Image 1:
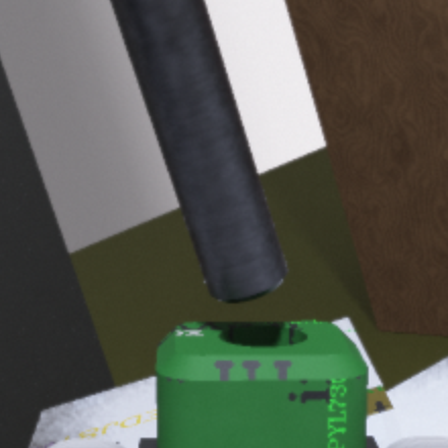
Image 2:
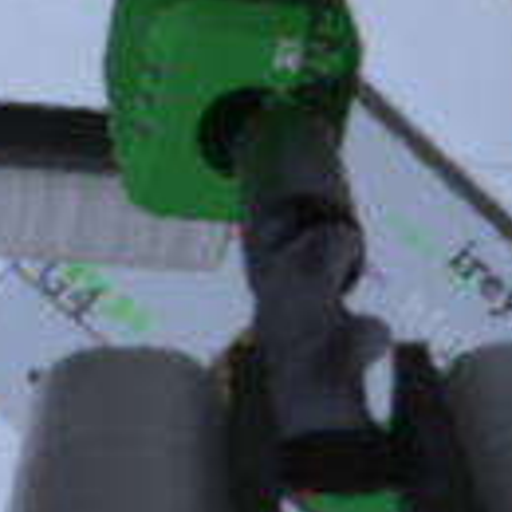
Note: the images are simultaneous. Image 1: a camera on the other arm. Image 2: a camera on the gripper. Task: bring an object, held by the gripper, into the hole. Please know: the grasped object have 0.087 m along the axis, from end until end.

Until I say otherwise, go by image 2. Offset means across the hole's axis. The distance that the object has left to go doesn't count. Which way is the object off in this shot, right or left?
It's off to the right.

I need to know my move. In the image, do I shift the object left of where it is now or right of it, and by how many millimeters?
Left of it, 3 mm

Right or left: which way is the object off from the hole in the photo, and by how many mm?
Right, 3 mm

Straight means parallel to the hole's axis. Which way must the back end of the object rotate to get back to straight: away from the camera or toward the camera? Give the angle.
Away from the camera, 20°
